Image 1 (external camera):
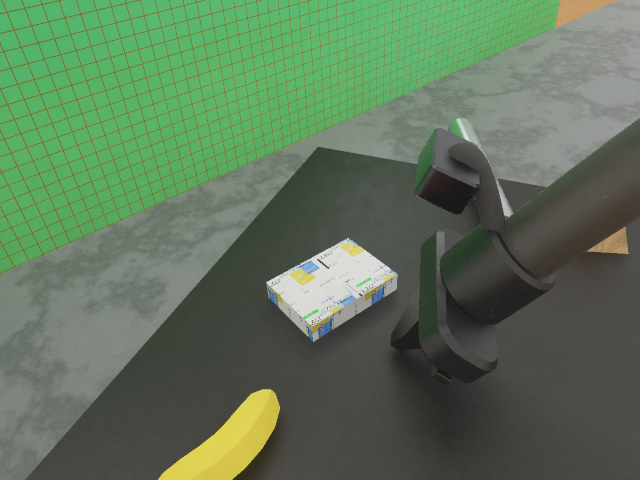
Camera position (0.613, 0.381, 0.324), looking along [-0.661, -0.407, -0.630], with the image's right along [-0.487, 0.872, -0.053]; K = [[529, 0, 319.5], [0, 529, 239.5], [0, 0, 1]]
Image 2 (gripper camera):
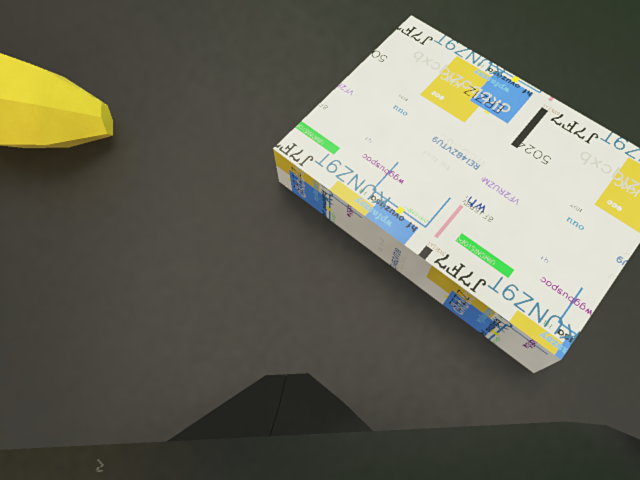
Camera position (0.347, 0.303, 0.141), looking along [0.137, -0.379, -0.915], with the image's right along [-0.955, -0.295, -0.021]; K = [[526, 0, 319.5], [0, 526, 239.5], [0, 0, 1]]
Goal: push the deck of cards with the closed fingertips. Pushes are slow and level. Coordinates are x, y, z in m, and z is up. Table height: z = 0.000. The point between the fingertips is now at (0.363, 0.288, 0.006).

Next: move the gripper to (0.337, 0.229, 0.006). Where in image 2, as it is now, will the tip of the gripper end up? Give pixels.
(442, 214)

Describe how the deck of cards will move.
It slides along with almost no turn.
